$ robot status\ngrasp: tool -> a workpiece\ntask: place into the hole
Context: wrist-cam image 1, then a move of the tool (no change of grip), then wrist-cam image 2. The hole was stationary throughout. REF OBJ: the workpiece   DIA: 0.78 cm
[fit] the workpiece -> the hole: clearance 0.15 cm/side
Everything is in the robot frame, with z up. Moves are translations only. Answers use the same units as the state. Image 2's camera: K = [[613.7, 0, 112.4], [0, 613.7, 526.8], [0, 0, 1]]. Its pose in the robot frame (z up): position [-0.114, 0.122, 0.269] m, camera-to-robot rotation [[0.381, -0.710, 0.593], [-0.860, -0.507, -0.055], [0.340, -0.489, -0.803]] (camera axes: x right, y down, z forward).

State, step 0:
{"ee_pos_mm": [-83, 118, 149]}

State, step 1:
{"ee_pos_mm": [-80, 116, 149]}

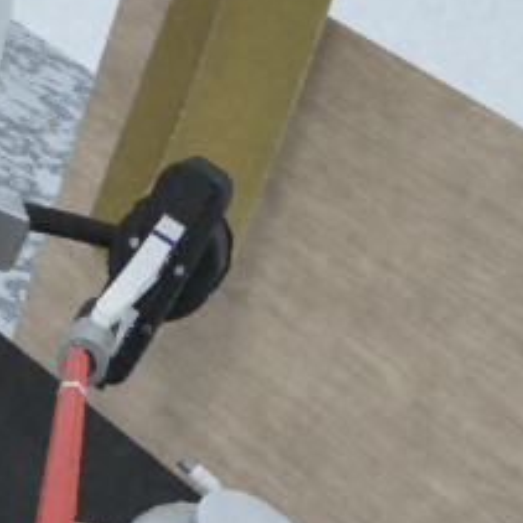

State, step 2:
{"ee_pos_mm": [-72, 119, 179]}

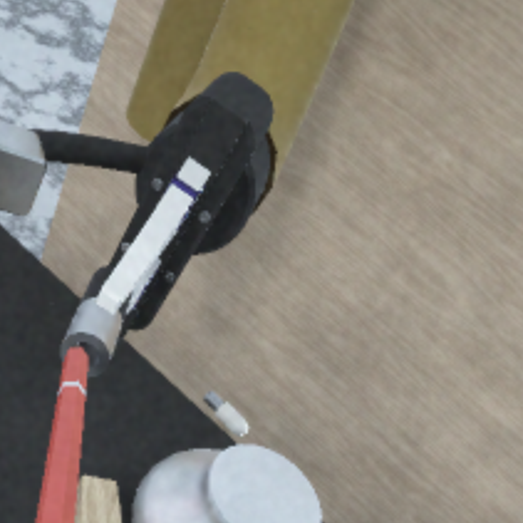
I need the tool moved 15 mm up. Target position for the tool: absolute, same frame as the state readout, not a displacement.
[-72, 119, 194]
